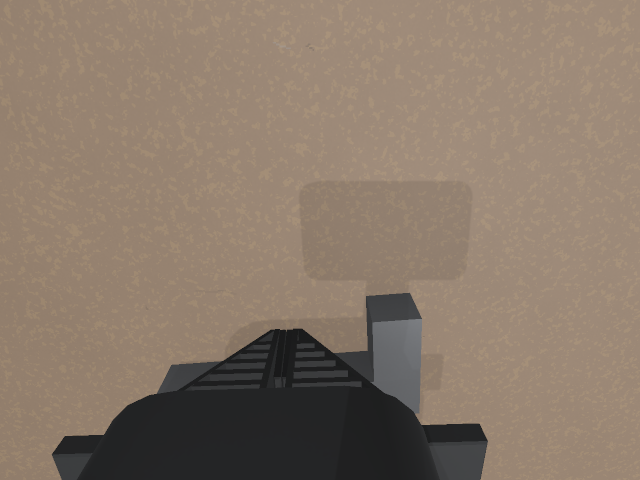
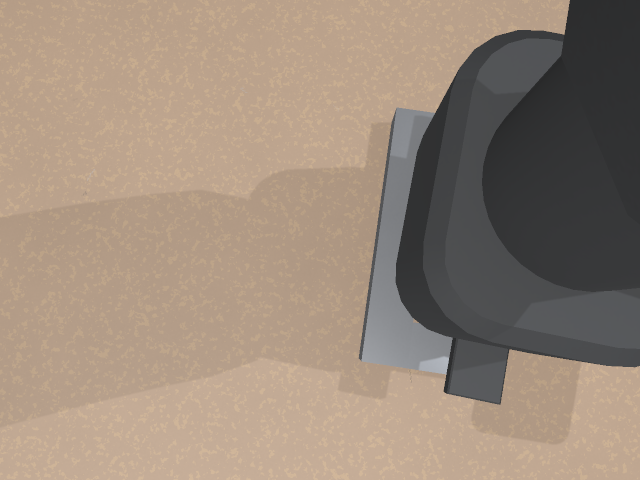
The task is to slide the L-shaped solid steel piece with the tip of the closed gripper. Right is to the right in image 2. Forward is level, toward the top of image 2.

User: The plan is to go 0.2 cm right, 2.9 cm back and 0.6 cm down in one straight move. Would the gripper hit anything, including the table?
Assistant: Yes
